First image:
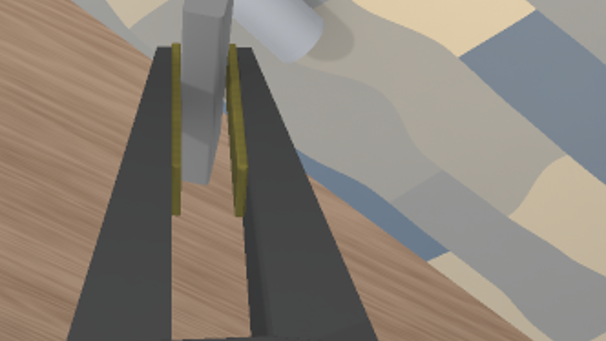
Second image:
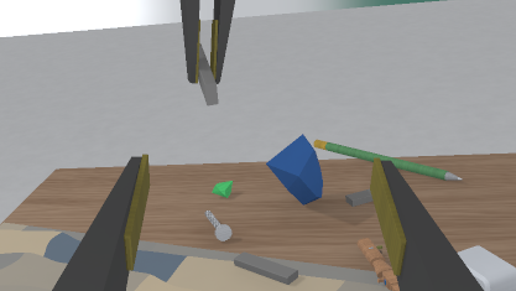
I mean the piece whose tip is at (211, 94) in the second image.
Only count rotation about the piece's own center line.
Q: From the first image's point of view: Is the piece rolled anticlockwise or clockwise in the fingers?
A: Clockwise
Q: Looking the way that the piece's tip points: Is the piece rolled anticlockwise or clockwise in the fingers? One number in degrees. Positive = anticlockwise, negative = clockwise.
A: -12
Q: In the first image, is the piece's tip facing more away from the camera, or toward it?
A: Away
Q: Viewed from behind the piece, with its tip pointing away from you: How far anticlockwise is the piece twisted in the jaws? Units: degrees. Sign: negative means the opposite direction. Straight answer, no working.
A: -12
